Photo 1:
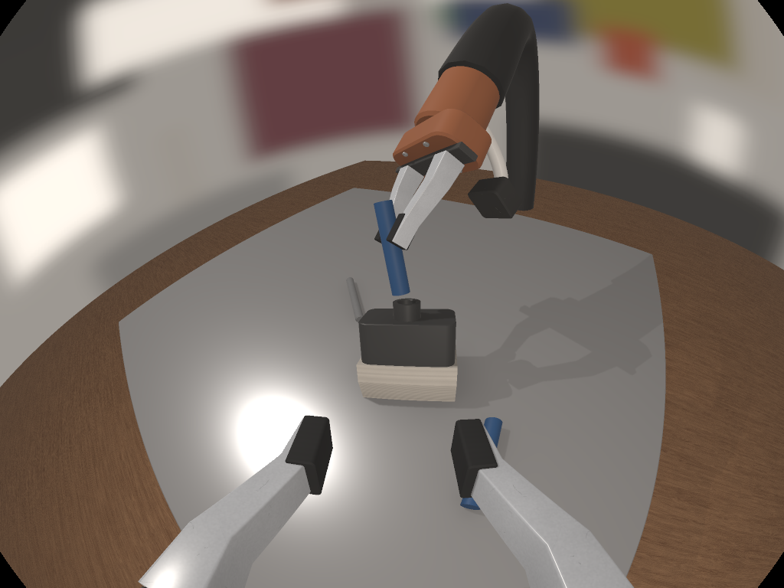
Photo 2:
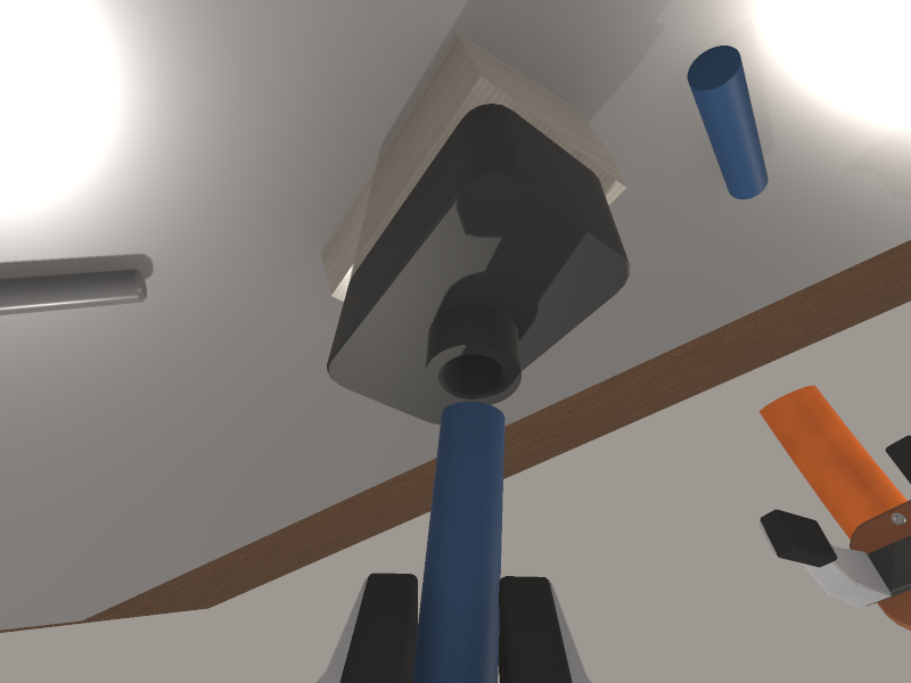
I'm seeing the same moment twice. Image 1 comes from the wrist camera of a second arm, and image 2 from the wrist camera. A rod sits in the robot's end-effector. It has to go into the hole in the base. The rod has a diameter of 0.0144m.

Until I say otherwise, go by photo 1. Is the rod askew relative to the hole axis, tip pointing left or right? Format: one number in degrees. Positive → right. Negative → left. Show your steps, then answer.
Tip at (401, 293)
50 mm back along its center line: (388, 229)
If it were straight, that would be at (398, 228)
The difference has a component of 10.3 px left
At about 1.33 px/mm, that's 10.3 / 1.33 = 7.7 mm
Its rear end leans asin(7.7 / 50) = 9° that way, so its tip points right
Answer: 9
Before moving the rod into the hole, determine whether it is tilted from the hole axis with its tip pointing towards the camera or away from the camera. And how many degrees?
1° away
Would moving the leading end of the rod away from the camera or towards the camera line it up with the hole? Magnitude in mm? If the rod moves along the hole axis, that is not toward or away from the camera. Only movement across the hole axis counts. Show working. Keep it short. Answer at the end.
Photo 1: tip at (401, 293), hole at (406, 301)
Photo 2: tip at (473, 417), hole at (473, 377)
Let g be the gap along the axis, d the offset away from photo 1's camera, and s the offset to the right in photo 1
s ≈ -4.2 mm
In photo 1 it looks 6.8 mm out along the axis: 0.97 g + 0.26 d = 6.8
In photo 2 it looks 0.0 mm across the axis (right is positive): -0.88 d + 0.47 s = 0.0
Solving: g = 7.6 mm, d = -2.2 mm
Answer: 2.2 mm away
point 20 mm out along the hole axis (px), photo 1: (406, 276)
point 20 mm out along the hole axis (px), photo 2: (473, 453)
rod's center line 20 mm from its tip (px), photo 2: (467, 505)
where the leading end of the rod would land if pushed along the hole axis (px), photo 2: (473, 390)
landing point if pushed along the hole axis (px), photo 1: (401, 302)
